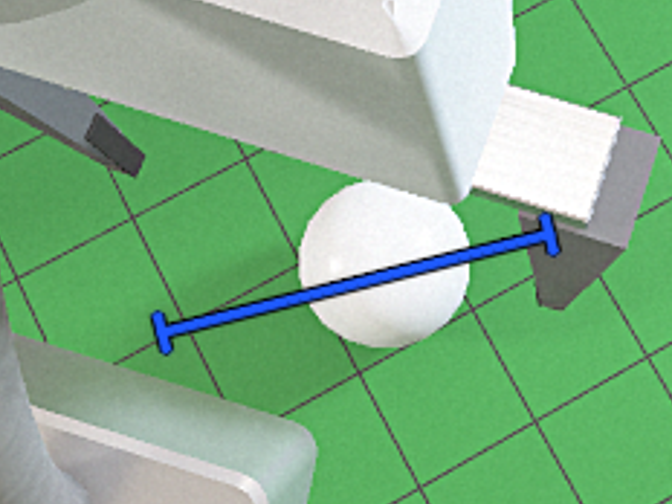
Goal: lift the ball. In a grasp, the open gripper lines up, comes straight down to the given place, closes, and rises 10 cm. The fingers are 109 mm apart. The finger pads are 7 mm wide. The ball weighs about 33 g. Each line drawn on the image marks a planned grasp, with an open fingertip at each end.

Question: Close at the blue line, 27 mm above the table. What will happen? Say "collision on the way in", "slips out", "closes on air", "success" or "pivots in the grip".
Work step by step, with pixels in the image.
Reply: Open fingertips: [162, 332] and [549, 234]
Way in: clear.
The fingers overlap it by 21 mm from their tips.
Width at the pads: 45 mm
Once gripped, the pads press on it about 10° from head-on.
Weight: about 33 g
Center of mass: [385, 263], 4 mm horizontally from the middle of where it's gripped
The pads can hold that.
Answer: success
